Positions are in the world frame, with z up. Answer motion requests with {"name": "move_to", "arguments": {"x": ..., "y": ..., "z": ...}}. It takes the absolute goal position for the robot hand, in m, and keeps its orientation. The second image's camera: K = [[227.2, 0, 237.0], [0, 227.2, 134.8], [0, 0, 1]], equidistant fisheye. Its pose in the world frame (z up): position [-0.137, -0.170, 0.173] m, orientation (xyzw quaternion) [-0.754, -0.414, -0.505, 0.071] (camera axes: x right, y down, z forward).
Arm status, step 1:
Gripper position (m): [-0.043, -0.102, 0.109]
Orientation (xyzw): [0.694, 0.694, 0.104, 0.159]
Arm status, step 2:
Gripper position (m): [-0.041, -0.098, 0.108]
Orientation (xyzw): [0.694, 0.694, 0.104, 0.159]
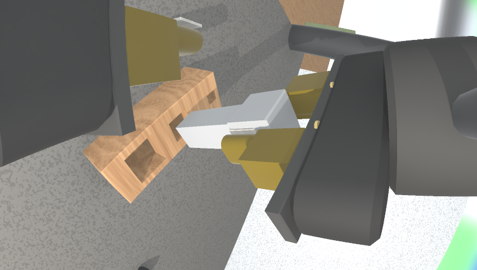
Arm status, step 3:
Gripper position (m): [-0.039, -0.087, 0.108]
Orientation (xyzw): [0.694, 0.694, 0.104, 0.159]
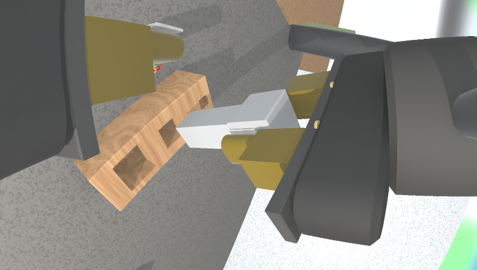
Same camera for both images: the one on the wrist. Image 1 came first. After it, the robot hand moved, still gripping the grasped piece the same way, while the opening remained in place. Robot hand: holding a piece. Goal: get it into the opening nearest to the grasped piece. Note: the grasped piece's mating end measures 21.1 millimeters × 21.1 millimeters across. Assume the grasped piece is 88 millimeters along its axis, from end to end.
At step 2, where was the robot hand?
[-0.041, -0.098, 0.108]
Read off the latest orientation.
[0.694, 0.694, 0.104, 0.159]
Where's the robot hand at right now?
[-0.039, -0.087, 0.108]
